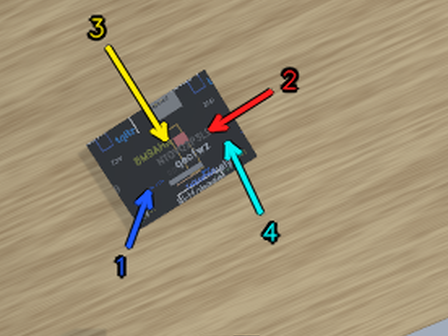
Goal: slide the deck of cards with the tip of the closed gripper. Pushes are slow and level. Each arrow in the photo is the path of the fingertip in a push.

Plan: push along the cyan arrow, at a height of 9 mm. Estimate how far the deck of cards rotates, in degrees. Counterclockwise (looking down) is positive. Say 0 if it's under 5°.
29
